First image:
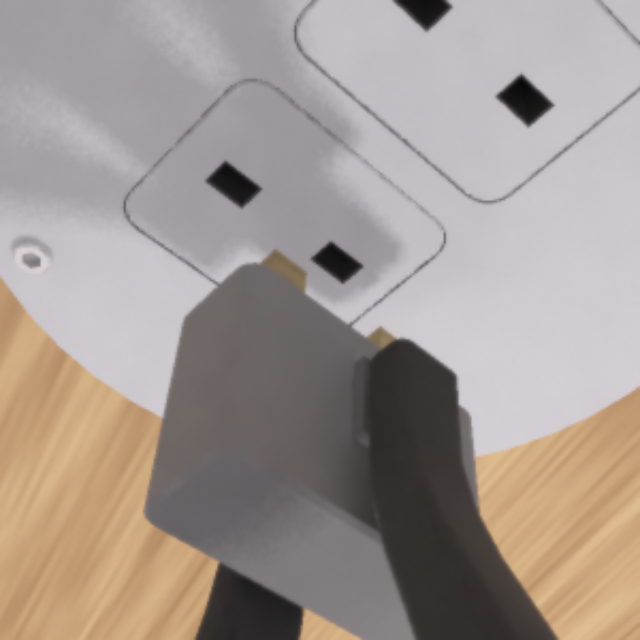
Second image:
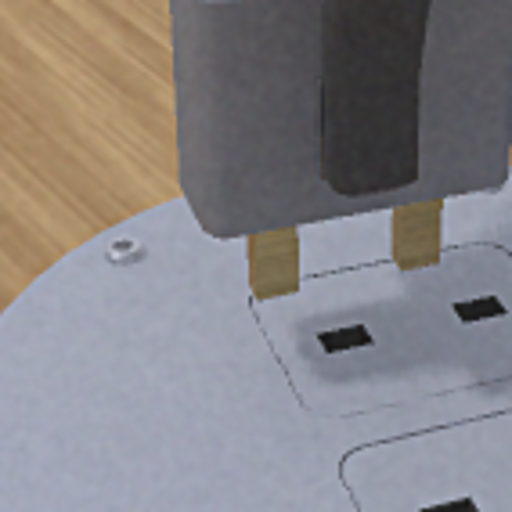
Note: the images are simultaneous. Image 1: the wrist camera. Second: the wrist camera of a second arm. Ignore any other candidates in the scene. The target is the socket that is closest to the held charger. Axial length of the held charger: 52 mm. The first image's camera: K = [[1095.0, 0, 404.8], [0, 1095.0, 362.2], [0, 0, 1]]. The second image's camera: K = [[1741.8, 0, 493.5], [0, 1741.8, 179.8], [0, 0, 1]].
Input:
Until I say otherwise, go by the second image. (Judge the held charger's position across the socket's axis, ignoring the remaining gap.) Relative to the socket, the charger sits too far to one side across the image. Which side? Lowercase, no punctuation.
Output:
left
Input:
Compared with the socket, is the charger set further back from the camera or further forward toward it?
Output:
Further forward
